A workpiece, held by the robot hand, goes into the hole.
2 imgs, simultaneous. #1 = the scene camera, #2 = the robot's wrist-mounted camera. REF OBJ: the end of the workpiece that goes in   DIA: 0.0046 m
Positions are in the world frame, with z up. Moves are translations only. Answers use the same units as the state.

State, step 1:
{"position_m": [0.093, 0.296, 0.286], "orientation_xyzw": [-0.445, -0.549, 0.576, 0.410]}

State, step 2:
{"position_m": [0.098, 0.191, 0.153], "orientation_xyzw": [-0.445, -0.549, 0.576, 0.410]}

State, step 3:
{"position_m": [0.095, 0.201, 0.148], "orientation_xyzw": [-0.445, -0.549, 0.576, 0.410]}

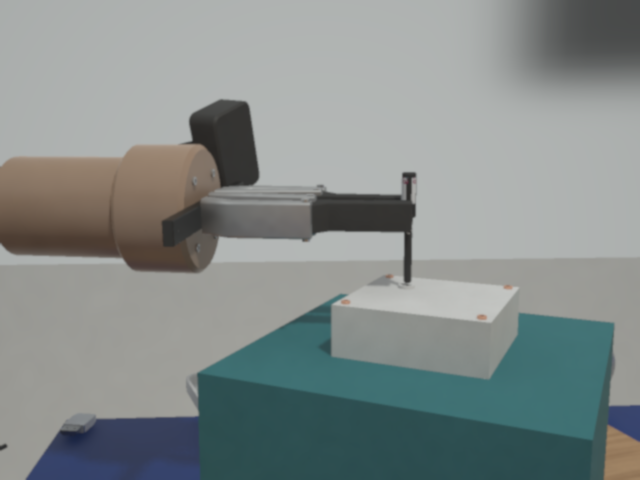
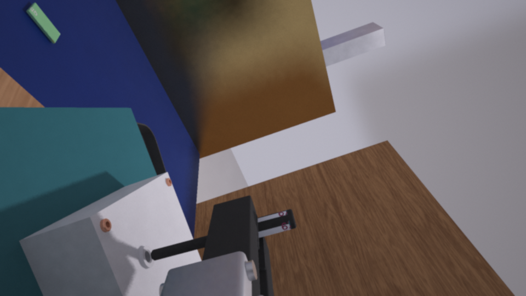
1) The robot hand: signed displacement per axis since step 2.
[-0.003, 0.010, -0.005]
